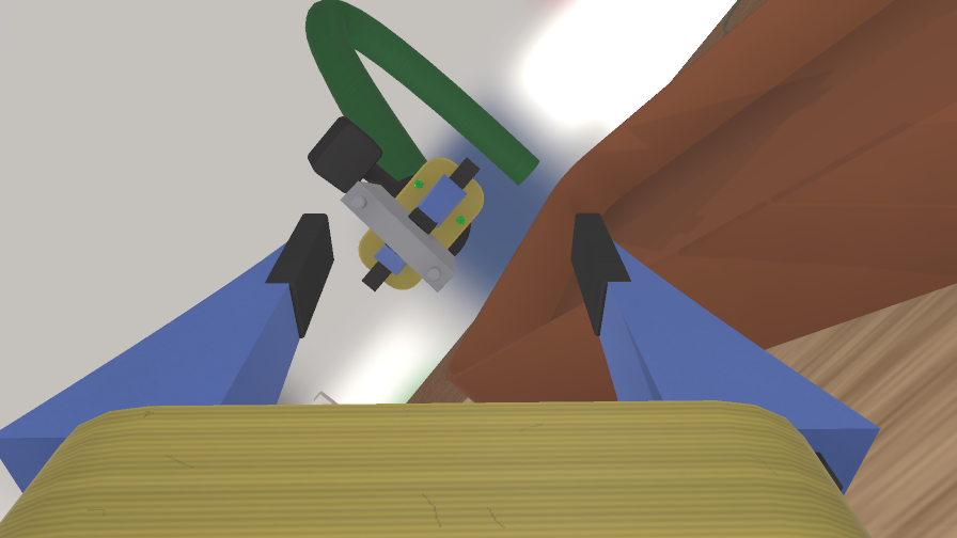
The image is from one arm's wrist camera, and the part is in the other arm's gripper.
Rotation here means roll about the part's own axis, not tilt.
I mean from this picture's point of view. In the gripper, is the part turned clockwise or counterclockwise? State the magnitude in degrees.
clockwise, 3.5°
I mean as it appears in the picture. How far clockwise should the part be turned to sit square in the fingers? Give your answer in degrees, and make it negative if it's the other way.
-3.5
